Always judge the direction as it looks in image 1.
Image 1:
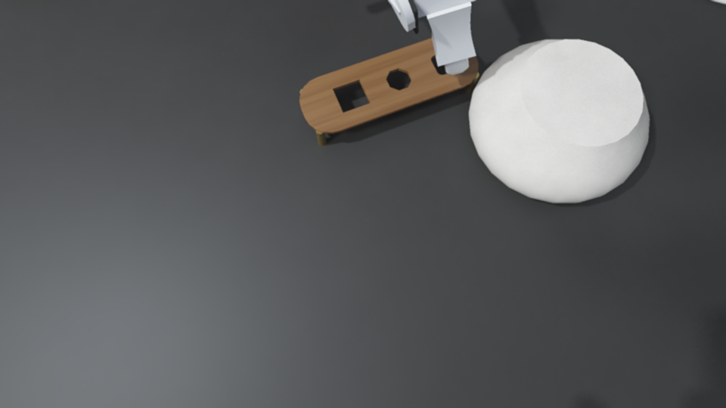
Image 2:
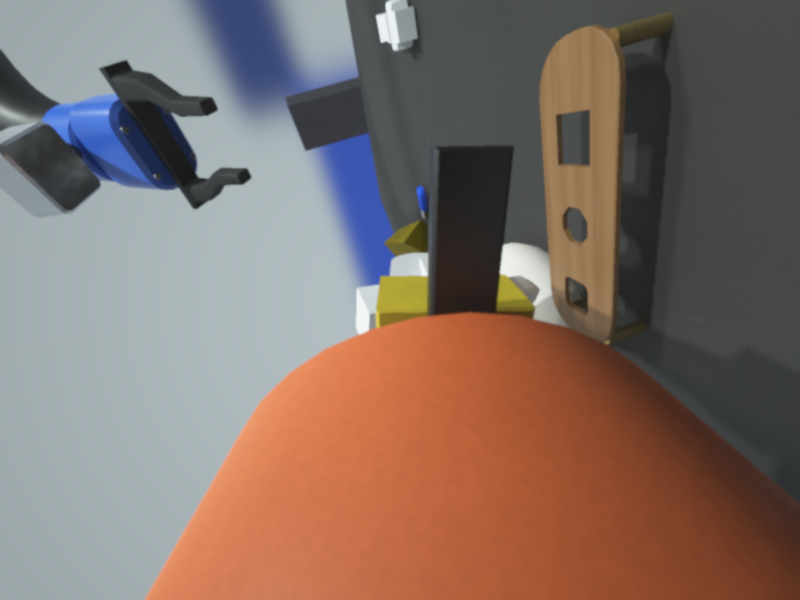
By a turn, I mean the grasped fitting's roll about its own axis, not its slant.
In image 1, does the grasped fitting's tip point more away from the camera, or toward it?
away
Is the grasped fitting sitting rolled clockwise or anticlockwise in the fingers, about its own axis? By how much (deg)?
clockwise, 15 deg
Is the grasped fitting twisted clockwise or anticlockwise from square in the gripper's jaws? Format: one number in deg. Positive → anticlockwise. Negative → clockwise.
-15
